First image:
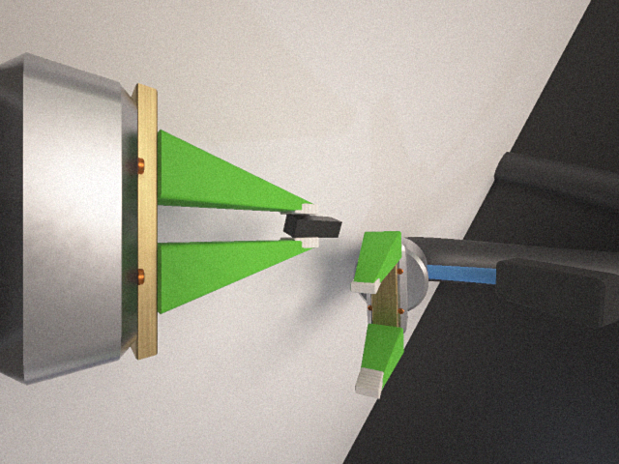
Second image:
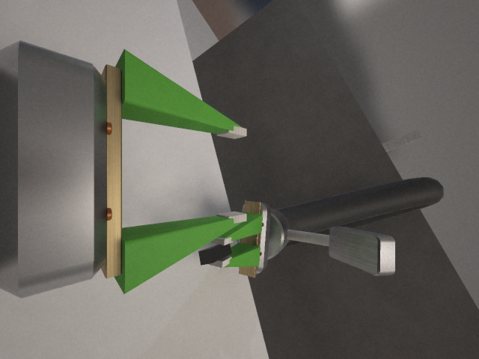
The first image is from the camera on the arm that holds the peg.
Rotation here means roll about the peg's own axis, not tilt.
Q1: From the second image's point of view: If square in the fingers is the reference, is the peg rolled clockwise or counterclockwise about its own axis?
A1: counterclockwise
